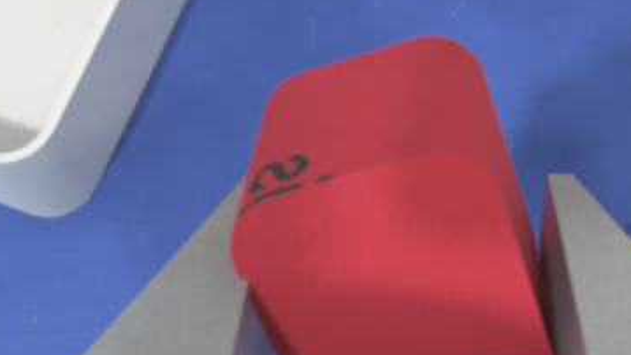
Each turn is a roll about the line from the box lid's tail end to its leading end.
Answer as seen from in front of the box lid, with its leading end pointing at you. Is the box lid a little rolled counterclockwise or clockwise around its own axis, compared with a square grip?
Clockwise

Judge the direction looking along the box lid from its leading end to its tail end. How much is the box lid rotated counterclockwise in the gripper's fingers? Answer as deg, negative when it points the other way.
-18
